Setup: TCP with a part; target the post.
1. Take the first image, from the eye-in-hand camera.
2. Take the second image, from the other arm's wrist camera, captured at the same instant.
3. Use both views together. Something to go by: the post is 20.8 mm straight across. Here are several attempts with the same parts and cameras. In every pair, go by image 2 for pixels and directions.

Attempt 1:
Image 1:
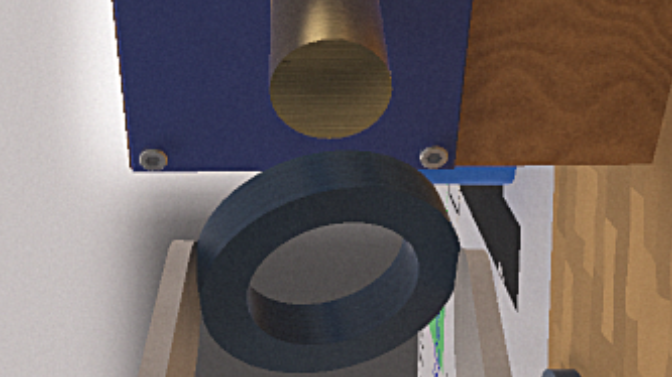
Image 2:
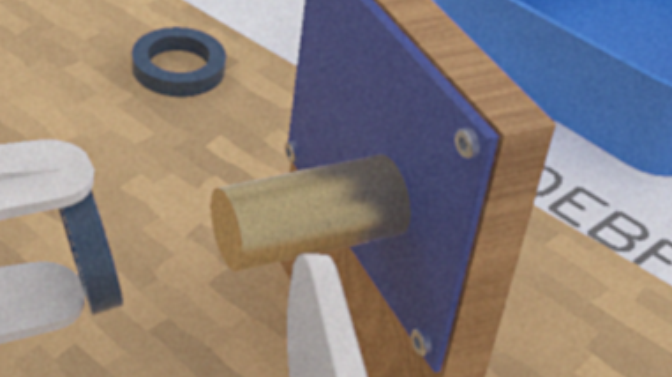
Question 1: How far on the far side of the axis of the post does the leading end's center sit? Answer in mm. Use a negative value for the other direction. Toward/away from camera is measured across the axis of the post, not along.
3
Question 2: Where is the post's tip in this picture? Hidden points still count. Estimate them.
(226, 229)

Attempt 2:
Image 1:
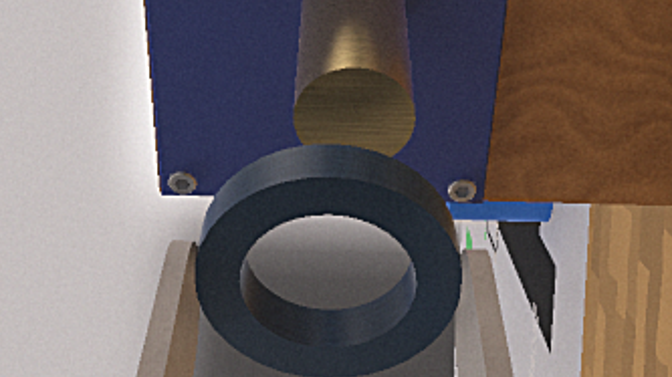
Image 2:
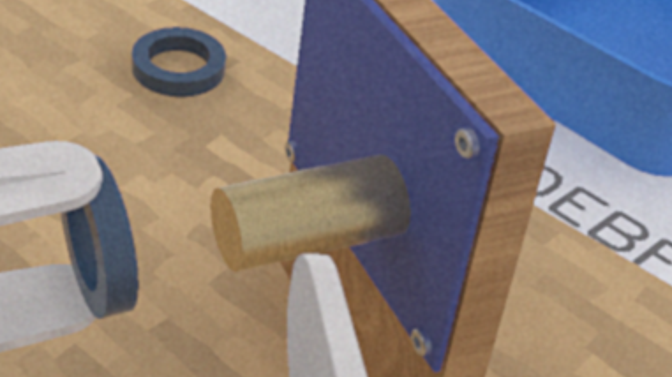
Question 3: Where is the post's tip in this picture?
(226, 229)
